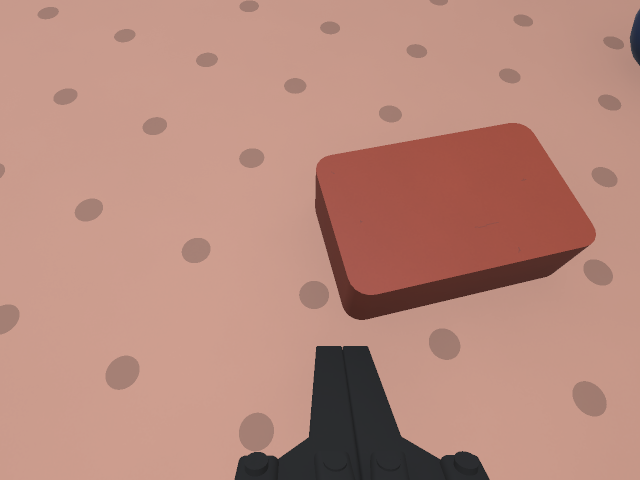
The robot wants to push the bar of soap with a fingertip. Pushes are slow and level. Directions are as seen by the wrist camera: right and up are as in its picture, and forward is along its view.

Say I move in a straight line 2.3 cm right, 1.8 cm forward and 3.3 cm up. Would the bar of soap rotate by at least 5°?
Yes

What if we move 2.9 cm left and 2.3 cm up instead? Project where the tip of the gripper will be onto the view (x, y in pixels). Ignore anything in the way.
(251, 287)
